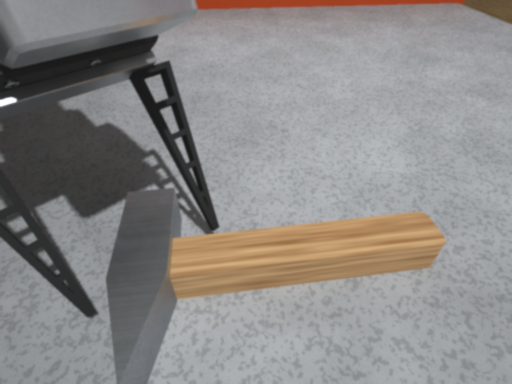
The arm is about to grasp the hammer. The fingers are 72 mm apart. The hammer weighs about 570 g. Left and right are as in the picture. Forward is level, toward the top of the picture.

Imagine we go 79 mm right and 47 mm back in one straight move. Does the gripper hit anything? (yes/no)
yes
